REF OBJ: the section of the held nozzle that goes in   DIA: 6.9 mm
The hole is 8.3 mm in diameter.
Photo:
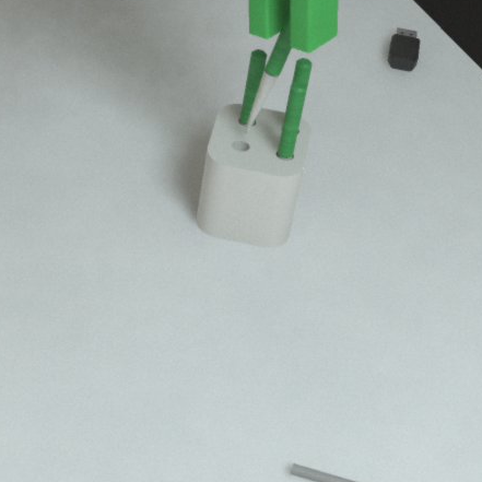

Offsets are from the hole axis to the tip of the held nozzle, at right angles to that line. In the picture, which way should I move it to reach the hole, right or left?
left
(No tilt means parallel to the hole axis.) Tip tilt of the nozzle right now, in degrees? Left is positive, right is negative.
+11°
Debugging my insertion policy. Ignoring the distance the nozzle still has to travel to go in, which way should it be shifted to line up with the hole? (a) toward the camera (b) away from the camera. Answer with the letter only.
a
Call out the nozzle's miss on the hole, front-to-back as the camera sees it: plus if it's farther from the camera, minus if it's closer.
+4.4 mm
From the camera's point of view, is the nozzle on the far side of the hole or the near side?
The far side
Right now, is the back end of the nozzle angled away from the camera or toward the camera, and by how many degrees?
Toward the camera, 3 degrees
